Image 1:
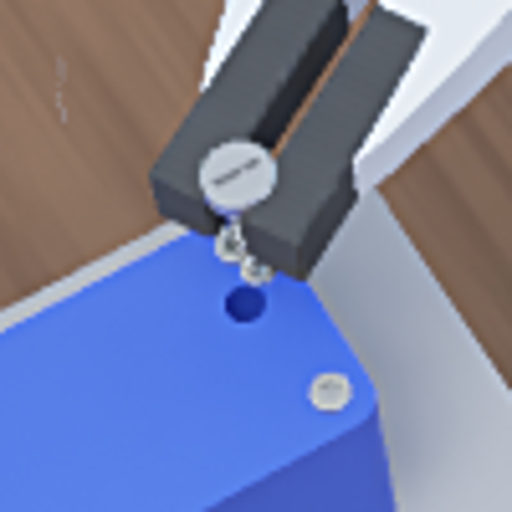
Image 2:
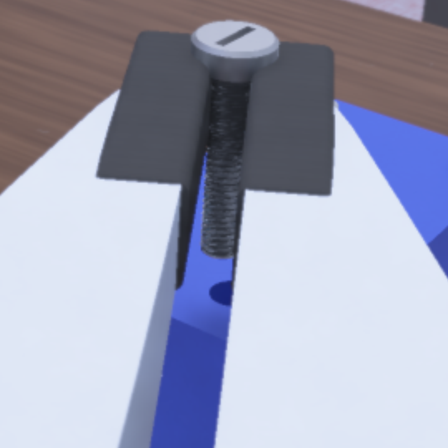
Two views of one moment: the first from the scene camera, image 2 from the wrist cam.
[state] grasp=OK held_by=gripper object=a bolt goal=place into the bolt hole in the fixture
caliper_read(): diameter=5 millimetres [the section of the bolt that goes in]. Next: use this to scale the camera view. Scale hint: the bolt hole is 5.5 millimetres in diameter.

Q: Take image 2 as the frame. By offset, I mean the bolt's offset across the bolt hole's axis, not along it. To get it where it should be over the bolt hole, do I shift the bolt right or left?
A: right

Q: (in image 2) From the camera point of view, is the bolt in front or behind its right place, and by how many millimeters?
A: In front, 2.2 mm

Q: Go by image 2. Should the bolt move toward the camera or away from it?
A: away
